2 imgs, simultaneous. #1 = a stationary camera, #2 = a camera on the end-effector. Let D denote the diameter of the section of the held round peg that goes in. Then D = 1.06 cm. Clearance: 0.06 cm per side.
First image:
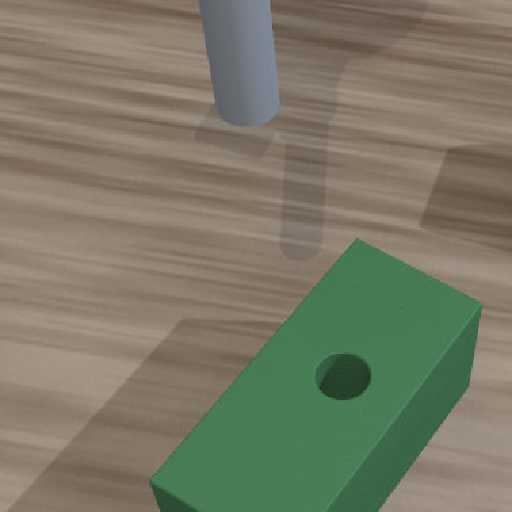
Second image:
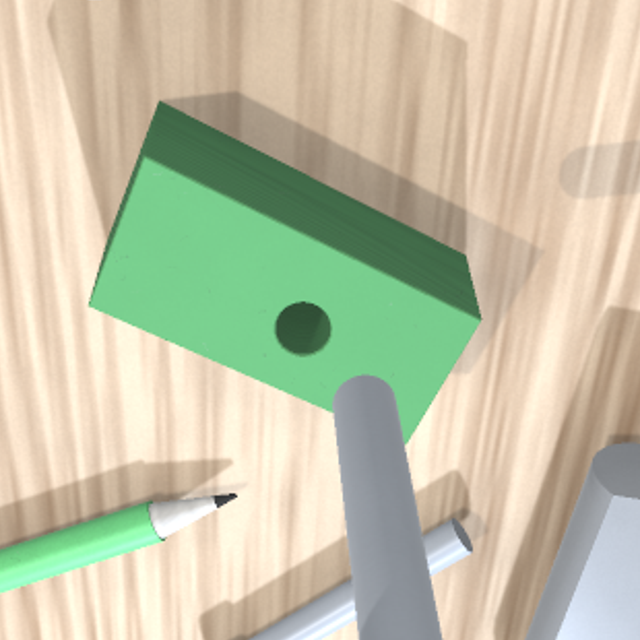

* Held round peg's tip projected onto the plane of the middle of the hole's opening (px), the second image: (352, 253)
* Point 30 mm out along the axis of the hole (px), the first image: (340, 285)
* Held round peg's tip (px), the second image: (364, 404)
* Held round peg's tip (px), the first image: (247, 104)
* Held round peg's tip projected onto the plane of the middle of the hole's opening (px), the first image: (274, 327)
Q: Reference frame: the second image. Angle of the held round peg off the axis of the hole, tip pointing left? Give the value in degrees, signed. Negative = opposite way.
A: 2.0
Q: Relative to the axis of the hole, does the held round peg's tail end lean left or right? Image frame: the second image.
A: Right
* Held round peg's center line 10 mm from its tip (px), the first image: (241, 53)
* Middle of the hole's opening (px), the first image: (342, 375)
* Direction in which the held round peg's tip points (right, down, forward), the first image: [0.00, 0.50, 0.87]
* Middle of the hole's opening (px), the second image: (303, 329)
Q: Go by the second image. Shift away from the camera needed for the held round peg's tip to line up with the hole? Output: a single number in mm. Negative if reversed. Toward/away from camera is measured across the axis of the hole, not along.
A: 16.0
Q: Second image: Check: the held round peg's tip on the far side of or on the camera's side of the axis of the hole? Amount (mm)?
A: 16.0 mm to the camera's side
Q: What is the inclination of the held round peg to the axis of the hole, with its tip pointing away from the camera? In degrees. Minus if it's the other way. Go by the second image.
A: 1.1
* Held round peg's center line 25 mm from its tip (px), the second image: (376, 483)
